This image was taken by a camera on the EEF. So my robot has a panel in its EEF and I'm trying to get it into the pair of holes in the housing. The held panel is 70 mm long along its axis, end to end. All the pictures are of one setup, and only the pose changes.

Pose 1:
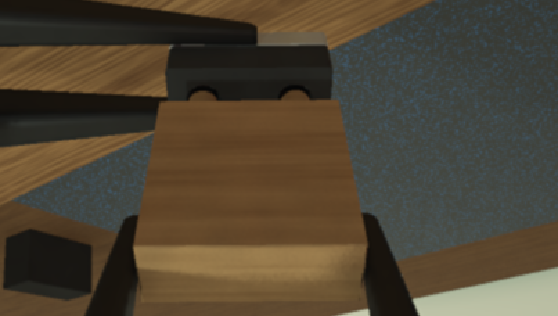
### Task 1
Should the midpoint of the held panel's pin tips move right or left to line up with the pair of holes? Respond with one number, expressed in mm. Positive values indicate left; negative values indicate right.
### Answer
0.0
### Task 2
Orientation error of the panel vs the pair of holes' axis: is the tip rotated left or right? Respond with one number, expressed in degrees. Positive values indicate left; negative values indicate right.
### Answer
0.0
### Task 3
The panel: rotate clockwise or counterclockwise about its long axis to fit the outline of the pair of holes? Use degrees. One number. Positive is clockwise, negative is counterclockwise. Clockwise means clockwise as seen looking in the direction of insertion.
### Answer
0.0
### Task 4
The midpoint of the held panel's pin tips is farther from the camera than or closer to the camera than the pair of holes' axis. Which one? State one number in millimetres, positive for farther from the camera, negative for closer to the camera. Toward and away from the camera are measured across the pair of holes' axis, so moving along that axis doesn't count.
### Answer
0.0
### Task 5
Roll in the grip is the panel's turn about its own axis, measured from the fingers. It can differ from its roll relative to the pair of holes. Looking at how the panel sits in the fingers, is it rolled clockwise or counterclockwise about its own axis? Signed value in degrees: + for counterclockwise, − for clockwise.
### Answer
0.0
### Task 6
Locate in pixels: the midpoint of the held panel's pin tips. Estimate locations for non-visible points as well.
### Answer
(249, 102)
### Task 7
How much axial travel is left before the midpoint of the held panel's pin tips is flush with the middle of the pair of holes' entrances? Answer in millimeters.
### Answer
1.5 mm

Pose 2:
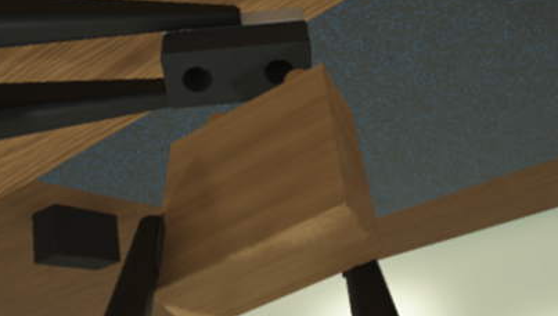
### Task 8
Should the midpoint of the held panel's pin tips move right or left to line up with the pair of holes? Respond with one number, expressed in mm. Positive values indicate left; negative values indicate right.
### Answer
6.0
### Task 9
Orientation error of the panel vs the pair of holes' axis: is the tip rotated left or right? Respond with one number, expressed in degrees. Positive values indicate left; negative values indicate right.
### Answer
-1.6
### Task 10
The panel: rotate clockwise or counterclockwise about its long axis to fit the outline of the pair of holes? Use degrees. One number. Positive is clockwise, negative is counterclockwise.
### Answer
27.1
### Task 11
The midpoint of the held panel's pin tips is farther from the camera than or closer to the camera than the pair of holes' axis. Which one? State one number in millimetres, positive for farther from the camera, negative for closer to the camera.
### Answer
-6.6
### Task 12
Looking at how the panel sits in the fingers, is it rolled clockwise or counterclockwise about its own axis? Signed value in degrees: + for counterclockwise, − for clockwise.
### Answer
31.7
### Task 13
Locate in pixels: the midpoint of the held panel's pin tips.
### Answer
(258, 102)
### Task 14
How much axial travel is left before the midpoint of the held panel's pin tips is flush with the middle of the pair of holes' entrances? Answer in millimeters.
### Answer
24.8 mm

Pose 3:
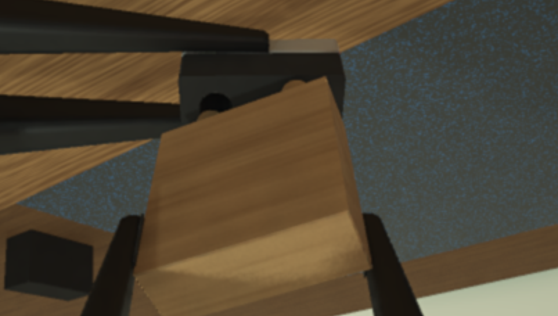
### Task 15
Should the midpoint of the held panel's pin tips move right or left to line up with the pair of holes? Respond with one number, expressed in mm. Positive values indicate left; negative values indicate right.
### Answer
-2.6
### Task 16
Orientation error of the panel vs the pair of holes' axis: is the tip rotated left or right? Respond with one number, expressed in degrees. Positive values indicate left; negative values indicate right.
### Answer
-0.7
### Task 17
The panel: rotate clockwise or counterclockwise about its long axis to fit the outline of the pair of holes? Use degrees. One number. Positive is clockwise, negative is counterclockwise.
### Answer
21.8
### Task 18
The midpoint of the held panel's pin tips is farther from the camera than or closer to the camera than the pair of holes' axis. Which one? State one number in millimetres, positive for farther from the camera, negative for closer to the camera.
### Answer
-0.3
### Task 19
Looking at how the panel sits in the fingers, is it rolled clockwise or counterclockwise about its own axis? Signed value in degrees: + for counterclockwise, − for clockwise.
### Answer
21.8
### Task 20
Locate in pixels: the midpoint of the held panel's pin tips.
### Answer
(253, 107)
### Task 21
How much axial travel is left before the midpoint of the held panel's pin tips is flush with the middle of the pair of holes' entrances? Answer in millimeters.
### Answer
0.3 mm

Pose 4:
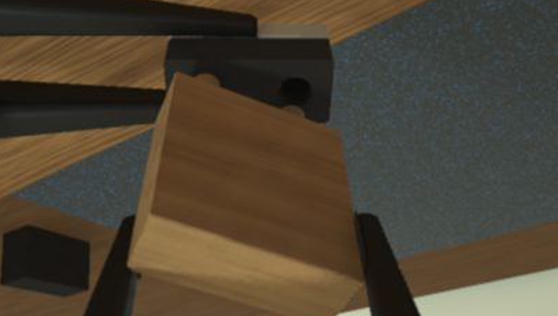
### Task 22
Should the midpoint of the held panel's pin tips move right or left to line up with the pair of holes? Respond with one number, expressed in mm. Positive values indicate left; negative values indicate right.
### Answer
0.0
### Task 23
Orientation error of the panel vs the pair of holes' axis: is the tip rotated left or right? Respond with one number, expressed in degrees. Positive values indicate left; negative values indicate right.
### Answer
-0.6
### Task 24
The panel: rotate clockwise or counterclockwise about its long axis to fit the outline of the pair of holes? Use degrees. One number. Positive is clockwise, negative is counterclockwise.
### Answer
-23.0
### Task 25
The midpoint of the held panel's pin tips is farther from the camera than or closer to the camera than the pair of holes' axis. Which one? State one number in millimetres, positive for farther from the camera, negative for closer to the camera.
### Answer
2.9
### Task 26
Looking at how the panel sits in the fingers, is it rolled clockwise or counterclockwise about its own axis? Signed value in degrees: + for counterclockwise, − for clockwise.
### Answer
-23.5
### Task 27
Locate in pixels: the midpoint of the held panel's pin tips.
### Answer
(248, 101)
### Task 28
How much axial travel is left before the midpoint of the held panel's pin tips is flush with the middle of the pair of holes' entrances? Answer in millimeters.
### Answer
0.3 mm

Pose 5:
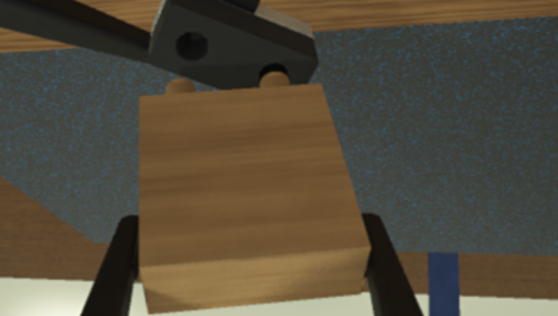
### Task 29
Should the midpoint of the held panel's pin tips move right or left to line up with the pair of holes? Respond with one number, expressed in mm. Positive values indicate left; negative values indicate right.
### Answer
-2.2
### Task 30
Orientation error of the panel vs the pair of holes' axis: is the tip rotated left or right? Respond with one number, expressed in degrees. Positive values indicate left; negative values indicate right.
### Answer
3.8
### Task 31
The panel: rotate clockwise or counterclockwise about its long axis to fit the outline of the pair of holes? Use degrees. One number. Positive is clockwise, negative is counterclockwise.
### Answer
25.0
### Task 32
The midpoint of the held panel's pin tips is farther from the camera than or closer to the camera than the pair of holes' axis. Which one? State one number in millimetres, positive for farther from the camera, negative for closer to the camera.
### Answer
-0.3
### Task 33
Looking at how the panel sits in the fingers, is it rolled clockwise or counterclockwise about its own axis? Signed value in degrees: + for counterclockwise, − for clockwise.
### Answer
-0.4
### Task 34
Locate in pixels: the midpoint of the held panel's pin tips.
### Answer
(227, 85)
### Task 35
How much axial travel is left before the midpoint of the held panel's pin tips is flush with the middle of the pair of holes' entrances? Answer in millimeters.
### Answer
13.2 mm

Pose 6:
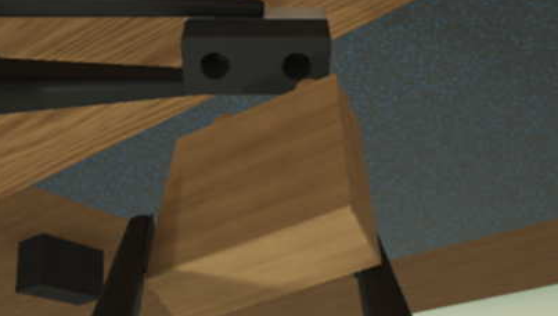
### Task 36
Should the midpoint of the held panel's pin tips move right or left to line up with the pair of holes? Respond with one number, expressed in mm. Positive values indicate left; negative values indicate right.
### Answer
3.8
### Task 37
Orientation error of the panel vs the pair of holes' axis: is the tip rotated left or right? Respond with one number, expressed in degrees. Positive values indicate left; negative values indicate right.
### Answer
-1.6
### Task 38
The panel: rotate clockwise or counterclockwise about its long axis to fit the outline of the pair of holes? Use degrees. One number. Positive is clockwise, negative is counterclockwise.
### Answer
26.5
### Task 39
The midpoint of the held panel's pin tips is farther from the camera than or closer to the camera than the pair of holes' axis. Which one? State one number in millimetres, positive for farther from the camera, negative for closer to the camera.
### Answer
-0.5
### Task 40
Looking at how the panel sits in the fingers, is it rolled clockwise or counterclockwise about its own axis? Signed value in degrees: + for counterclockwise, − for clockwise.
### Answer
26.5
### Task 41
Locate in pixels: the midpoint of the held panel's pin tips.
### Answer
(267, 108)
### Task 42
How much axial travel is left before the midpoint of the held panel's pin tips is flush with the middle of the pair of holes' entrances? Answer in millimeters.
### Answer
27.1 mm
